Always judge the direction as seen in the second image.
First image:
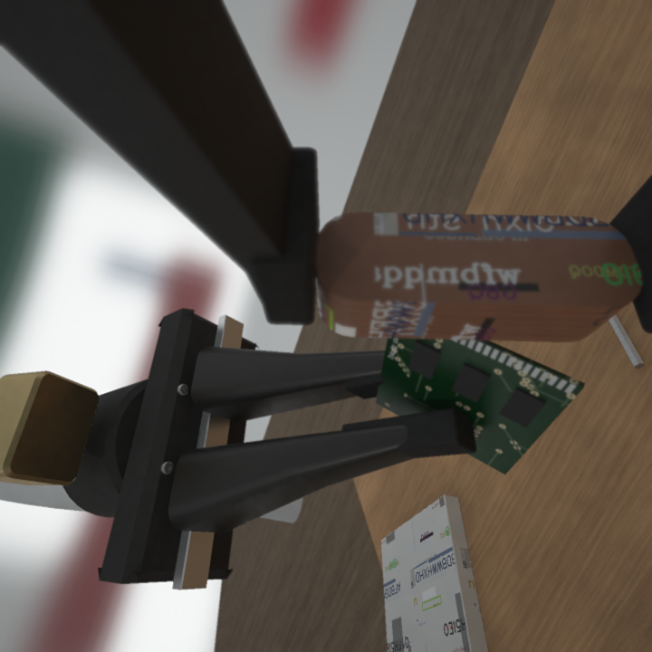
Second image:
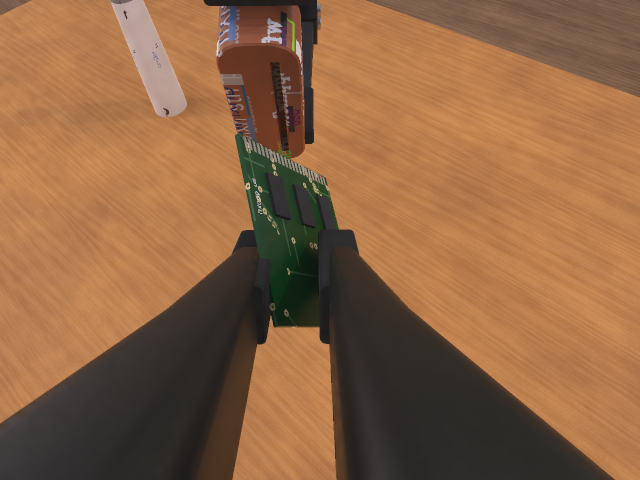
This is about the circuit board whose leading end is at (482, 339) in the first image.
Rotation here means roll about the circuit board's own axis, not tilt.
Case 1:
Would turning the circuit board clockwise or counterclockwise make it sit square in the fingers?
clockwise

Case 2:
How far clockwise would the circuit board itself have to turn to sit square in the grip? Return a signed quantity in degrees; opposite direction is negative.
31
